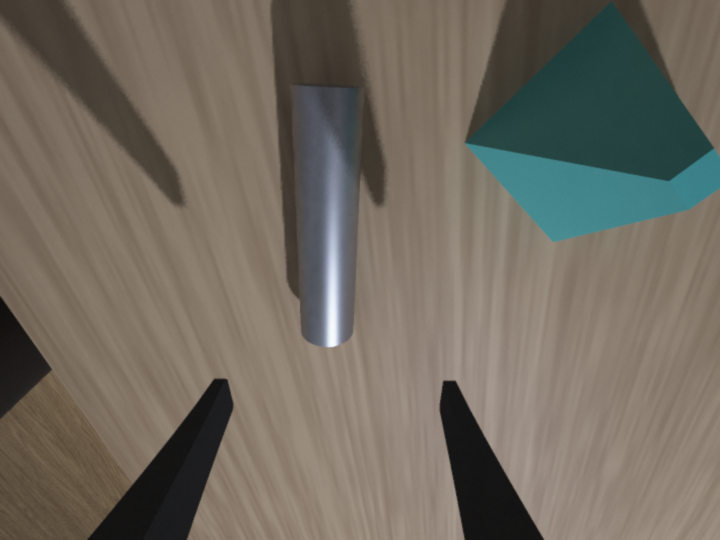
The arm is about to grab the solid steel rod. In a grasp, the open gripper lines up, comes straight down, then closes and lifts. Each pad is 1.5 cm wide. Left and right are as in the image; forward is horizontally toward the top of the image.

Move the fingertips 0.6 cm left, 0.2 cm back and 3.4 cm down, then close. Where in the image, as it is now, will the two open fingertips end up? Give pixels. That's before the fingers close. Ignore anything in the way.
(244, 333) and (412, 334)

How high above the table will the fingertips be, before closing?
1.5 cm

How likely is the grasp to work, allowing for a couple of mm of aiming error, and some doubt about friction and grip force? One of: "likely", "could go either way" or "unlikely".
could go either way
